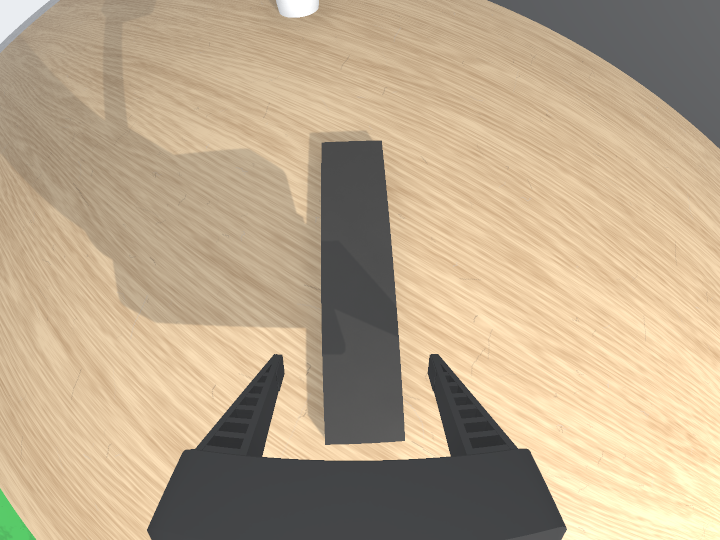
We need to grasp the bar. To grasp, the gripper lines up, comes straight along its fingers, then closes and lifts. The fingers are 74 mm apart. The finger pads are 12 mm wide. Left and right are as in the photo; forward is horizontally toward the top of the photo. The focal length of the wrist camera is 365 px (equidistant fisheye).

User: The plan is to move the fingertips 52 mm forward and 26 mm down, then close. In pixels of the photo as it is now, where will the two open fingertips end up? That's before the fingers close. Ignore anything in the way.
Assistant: [296, 283] and [416, 283]

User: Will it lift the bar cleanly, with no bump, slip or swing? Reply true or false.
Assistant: true
